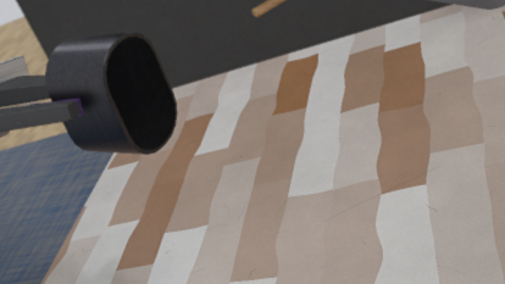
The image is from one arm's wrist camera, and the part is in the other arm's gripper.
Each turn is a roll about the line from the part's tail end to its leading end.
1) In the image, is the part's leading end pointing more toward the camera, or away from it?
Toward

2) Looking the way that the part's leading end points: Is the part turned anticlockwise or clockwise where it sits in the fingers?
Clockwise
